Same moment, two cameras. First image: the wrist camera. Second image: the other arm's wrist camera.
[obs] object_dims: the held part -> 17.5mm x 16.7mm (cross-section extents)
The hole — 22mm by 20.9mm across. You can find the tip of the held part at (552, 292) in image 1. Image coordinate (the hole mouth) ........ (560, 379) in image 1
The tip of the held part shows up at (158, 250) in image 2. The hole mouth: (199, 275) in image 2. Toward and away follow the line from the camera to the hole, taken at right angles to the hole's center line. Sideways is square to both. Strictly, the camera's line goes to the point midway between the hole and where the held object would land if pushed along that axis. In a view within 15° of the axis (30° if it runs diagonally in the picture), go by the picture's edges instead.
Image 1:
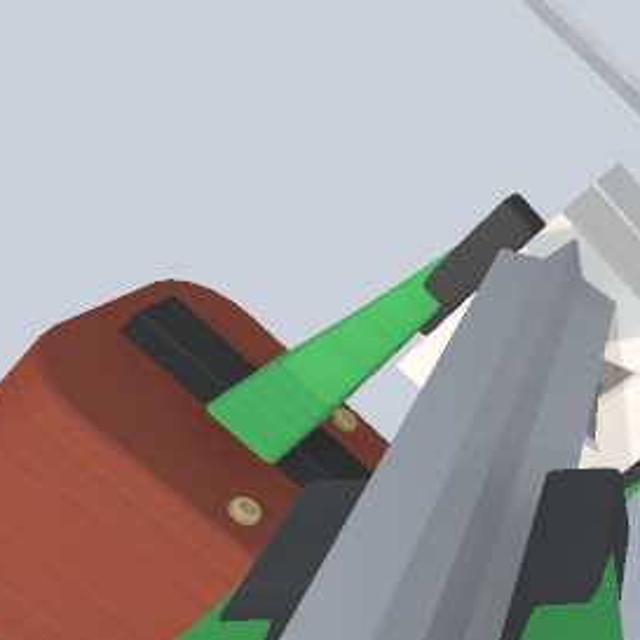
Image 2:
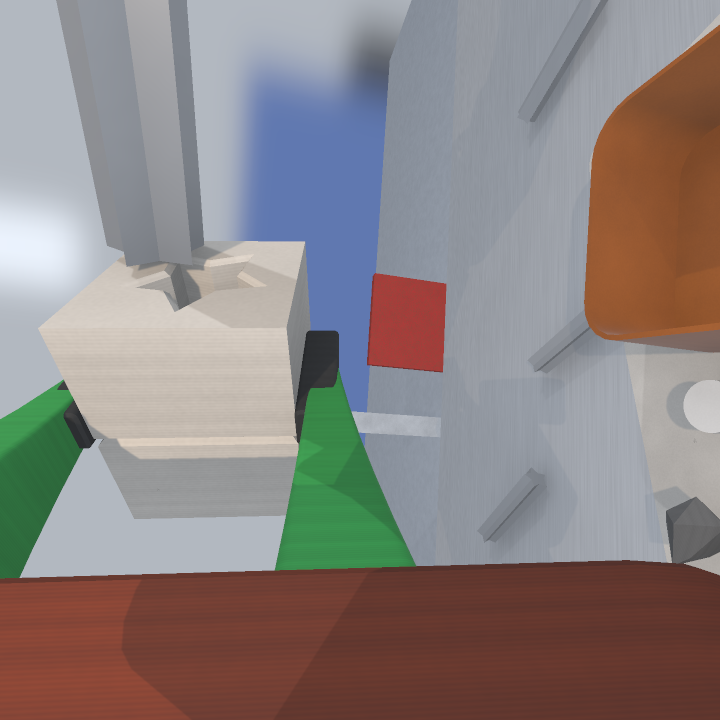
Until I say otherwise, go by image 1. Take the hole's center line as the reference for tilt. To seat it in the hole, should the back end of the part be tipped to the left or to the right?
left
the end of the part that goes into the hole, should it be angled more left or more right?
right
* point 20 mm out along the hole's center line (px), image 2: (172, 152)
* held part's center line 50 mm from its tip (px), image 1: (485, 466)
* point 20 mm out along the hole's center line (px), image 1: (526, 431)
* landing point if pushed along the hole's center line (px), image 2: (159, 256)
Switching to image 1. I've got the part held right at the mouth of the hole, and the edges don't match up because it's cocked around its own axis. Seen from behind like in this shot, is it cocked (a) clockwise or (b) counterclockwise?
a
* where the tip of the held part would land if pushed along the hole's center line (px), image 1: (554, 290)
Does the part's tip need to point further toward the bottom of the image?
Yes
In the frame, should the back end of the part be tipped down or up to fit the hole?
up
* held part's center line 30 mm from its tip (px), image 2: (132, 63)
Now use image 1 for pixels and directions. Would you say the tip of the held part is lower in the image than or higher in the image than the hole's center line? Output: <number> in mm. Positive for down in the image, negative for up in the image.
-14
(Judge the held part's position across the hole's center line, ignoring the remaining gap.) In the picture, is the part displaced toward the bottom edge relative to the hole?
No
